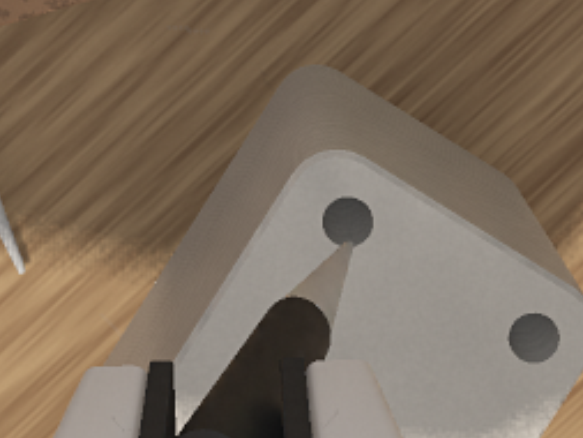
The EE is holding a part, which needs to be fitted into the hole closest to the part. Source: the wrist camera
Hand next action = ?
Swing the part's back end 10 degrees right and 14 degrees away from the camera, pivoting on its tip. Move the part 0.6 mm right and 2.3 mm toward the camera. Then guide it straight in.

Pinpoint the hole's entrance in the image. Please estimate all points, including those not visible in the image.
[347, 222]

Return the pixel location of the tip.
[348, 245]

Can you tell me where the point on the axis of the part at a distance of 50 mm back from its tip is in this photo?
[283, 355]

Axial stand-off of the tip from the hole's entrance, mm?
2.0 mm

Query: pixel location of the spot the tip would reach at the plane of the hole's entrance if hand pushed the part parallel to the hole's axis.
[347, 239]

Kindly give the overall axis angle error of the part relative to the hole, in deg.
17 degrees

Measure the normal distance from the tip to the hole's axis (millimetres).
2.4 mm
